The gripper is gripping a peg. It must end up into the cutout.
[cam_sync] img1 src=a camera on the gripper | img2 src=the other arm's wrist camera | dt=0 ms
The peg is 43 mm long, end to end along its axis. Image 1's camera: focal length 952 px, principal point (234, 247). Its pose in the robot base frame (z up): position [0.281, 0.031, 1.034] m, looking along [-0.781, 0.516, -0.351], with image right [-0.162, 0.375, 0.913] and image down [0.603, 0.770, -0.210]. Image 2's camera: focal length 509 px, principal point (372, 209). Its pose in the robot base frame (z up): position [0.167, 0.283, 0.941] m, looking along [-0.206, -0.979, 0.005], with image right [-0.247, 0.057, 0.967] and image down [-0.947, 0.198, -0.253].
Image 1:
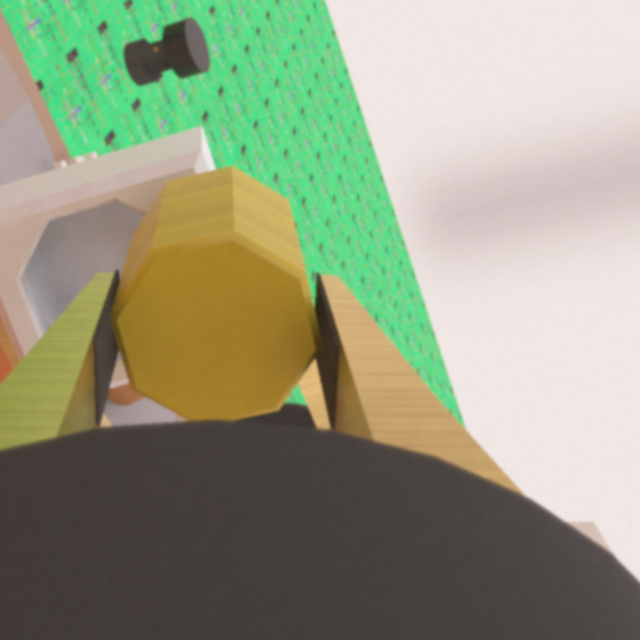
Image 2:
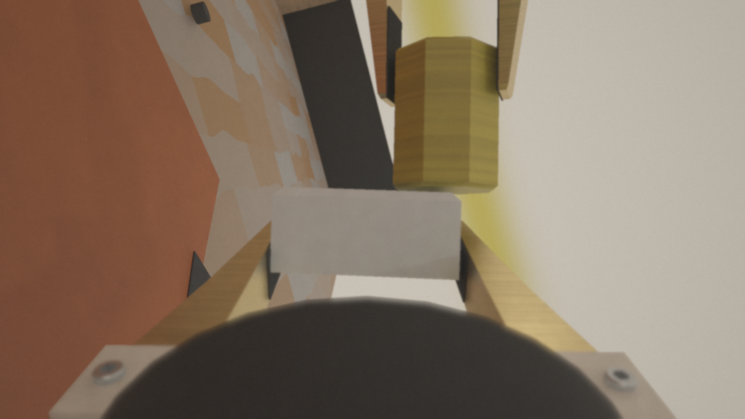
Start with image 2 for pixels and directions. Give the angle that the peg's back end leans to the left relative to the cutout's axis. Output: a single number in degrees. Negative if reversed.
1

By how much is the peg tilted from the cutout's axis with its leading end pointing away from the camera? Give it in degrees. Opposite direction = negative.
-2

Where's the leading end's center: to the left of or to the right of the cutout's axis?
Right

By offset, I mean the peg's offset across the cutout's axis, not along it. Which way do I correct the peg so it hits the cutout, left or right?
left

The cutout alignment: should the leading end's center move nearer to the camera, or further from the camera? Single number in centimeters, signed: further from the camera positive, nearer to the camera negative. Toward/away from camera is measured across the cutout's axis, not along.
-0.30

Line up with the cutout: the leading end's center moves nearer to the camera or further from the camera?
Nearer
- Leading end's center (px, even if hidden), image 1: (218, 246)
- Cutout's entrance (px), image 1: (109, 287)
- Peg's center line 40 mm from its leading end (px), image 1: (216, 326)
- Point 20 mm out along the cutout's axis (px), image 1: (100, 328)
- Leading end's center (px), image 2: (444, 190)
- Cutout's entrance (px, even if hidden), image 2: (367, 193)
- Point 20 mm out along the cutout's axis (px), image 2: (370, 129)
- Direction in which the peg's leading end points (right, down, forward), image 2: [-0.02, 1.00, -0.04]
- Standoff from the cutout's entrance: 0.18 cm
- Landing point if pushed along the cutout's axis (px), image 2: (443, 196)
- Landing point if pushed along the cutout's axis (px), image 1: (218, 243)
